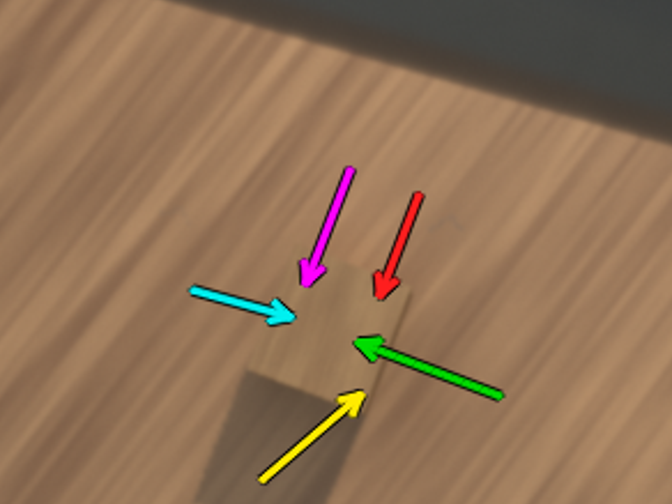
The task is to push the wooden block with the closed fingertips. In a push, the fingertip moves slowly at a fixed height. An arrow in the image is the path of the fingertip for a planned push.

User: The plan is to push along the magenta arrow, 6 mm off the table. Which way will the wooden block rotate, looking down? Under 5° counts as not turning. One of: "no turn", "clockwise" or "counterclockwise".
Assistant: counterclockwise
